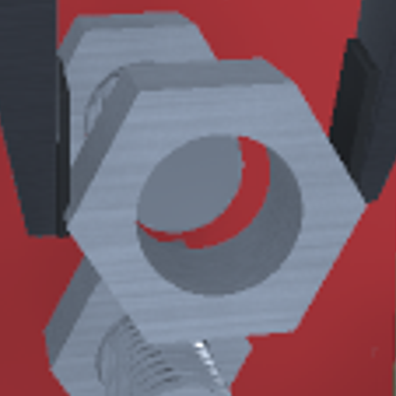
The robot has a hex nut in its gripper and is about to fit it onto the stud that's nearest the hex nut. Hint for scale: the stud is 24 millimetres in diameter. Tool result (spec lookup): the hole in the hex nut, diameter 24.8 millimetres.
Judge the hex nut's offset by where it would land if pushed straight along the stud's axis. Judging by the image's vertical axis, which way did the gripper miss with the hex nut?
Up

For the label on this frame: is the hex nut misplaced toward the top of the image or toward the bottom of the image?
Top

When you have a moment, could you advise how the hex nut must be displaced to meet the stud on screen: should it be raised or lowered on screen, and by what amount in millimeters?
Lowered, 2 mm

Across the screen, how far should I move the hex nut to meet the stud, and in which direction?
1 mm to the left
